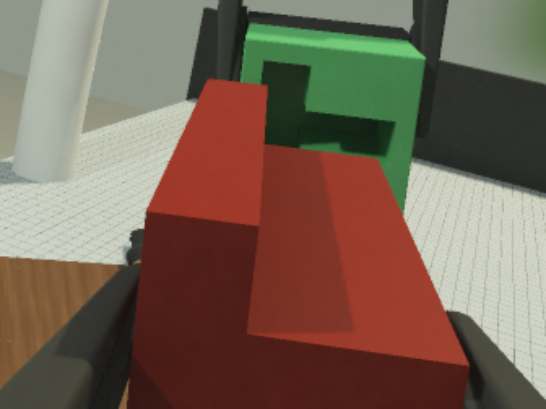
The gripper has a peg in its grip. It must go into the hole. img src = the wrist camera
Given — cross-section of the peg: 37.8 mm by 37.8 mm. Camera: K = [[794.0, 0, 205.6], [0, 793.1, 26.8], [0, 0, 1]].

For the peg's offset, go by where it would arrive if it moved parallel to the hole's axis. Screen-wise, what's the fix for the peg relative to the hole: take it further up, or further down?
Take it further down on the screen.
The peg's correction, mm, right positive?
10.9 mm
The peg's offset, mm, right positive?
-10.9 mm
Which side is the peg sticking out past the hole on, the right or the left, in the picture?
left
